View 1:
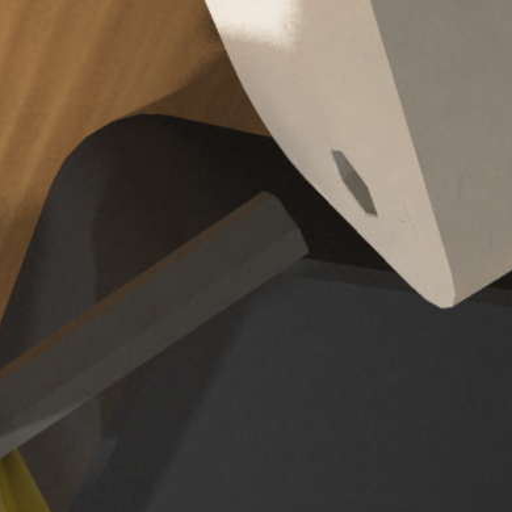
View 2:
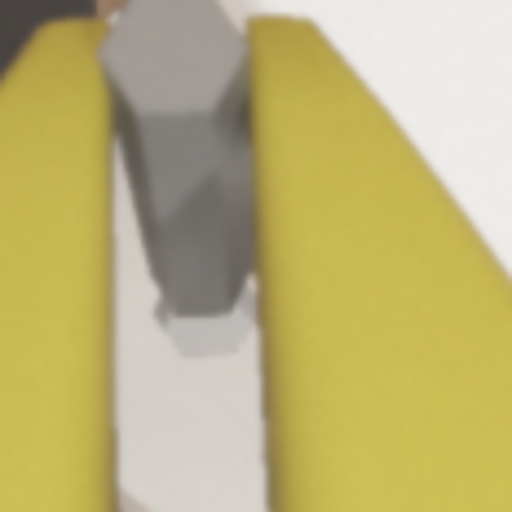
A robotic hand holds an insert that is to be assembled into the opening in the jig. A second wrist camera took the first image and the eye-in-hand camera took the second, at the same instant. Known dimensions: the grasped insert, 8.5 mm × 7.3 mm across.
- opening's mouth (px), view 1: [353, 183]
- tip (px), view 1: [287, 220]
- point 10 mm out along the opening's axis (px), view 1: [272, 235]
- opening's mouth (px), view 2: [207, 307]
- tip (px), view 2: [201, 273]
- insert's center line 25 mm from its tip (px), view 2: [190, 188]
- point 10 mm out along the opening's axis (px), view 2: [206, 277]
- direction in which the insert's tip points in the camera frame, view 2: [-0.05, 0.37, 0.93]
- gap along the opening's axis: 8 mm
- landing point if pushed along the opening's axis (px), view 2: [202, 296]
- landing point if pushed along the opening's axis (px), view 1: [349, 181]
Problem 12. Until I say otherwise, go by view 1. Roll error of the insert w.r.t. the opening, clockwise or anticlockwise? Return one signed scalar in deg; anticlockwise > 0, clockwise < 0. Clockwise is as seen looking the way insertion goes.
-3
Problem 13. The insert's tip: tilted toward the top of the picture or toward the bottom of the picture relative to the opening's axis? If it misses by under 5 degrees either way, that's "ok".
ok
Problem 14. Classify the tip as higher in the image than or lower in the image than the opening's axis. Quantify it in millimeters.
0 mm
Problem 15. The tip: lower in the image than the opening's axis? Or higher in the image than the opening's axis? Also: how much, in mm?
0 mm
